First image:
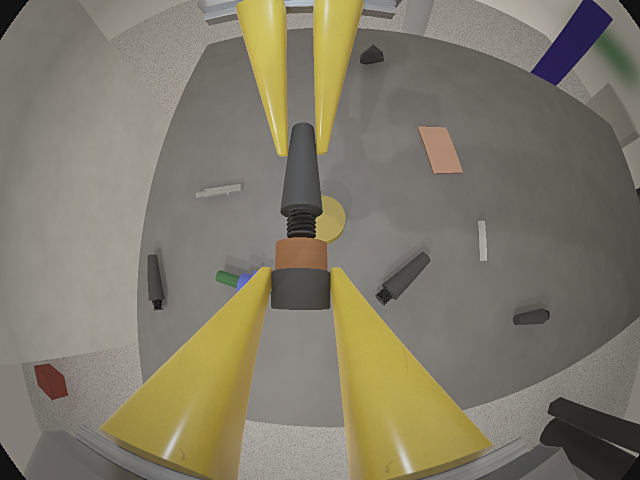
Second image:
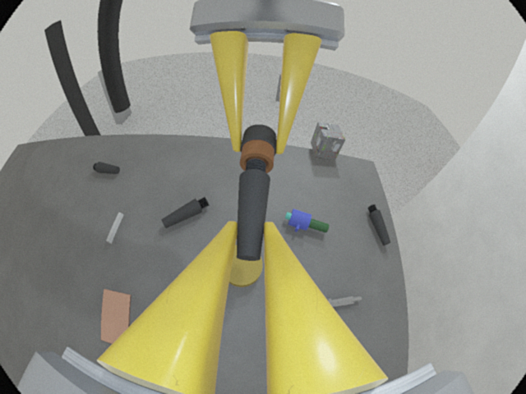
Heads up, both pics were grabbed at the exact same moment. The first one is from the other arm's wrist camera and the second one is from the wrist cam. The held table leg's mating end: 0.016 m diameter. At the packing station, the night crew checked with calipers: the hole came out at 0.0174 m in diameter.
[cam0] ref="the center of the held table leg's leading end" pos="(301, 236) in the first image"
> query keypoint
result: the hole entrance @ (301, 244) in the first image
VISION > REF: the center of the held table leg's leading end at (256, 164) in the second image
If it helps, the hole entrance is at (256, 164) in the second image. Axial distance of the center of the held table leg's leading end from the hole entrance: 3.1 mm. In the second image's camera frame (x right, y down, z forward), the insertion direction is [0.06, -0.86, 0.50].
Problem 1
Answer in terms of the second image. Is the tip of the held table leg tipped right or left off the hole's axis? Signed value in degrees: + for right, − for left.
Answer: -1
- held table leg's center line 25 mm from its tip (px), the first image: (301, 193)
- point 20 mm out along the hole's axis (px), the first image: (302, 209)
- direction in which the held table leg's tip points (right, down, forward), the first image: [0.02, 0.97, -0.25]
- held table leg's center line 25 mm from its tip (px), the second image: (253, 191)
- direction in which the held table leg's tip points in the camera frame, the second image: [0.04, -0.86, 0.51]
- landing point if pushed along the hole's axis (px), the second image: (256, 161)
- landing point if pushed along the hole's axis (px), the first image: (301, 242)
